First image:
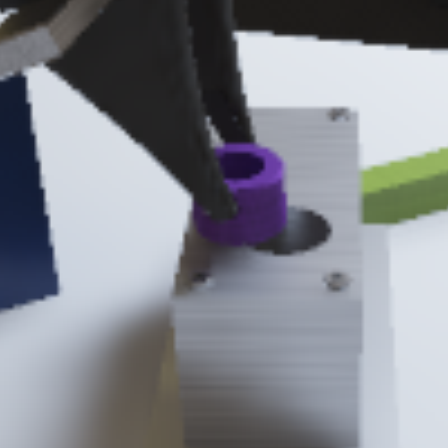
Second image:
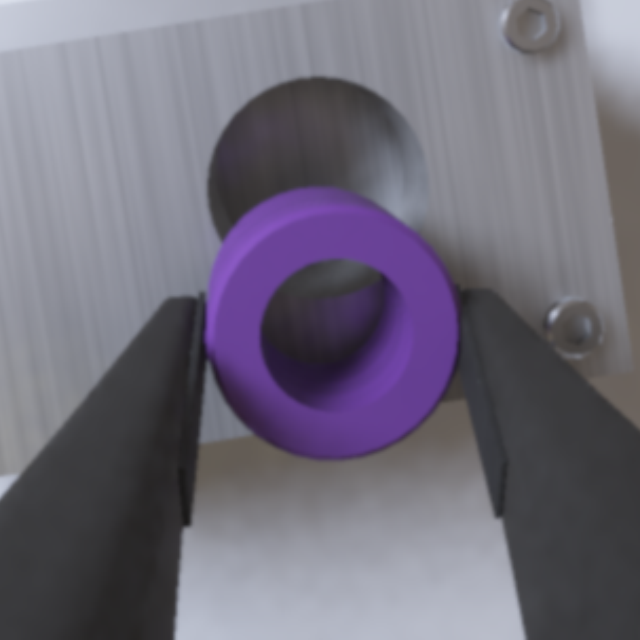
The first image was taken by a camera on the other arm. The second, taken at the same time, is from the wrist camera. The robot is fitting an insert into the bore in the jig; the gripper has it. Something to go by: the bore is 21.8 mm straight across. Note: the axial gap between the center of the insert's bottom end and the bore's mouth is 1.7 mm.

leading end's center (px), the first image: (240, 219)
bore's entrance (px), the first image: (284, 229)
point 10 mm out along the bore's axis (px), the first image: (283, 192)
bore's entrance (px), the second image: (318, 188)
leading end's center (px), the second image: (319, 298)
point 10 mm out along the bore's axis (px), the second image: (324, 199)
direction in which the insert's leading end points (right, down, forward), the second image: [-0.07, -0.05, 1.00]
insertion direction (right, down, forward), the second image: [-0.02, -0.04, 1.00]
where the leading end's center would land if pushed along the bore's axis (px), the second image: (318, 294)
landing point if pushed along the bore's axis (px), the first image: (240, 225)
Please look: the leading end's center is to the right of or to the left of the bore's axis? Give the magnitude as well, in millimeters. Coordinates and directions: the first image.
10.1 mm left
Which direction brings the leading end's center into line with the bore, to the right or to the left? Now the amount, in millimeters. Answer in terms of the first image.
10.1 mm right
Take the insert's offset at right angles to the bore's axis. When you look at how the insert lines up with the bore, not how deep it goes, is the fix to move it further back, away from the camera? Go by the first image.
No
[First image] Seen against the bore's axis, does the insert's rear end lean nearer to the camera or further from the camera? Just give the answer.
nearer
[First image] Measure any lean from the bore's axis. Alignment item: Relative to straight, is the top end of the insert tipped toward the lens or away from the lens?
The top end is tipped 3° toward the lens.
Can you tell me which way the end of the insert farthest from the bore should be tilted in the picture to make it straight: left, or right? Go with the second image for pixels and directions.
Left
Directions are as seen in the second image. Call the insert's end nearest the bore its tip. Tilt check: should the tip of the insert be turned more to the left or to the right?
right
